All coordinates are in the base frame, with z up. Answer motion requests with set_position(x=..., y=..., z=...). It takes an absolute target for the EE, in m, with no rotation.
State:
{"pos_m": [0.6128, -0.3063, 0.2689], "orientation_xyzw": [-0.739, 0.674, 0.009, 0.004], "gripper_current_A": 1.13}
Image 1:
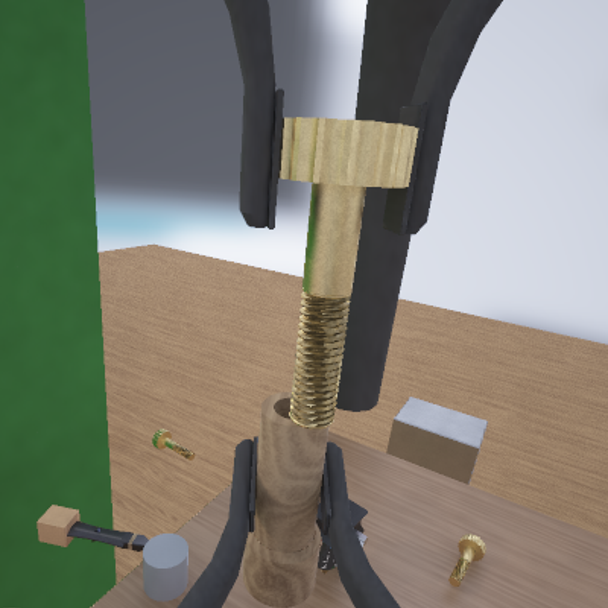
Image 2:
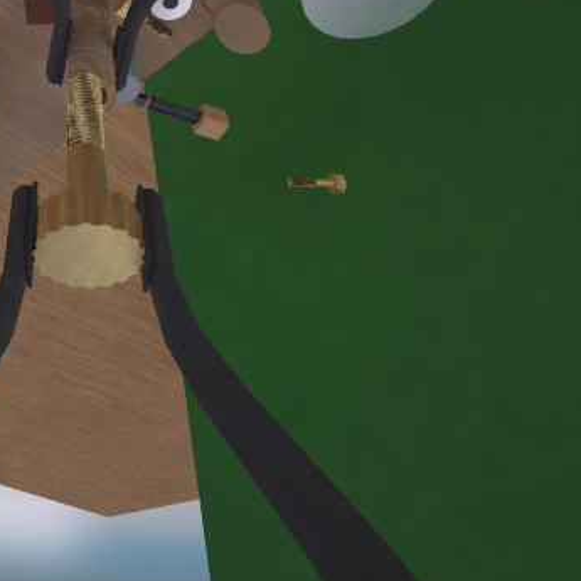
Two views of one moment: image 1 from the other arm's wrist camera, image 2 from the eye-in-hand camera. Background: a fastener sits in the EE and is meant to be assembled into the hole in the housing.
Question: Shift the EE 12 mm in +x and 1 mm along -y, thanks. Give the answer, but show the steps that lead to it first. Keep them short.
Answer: Now at [0.6128, -0.3063, 0.2689]
Move by [0.0120, -0.0010, 0.0000]
x: 0.6128 + 0.0120 = 0.6248
y: -0.3063 - 0.0010 = -0.3073
z: 0.2689 + 0.0000 = 0.2689
Answer: set_position(x=0.6248, y=-0.3073, z=0.2689)
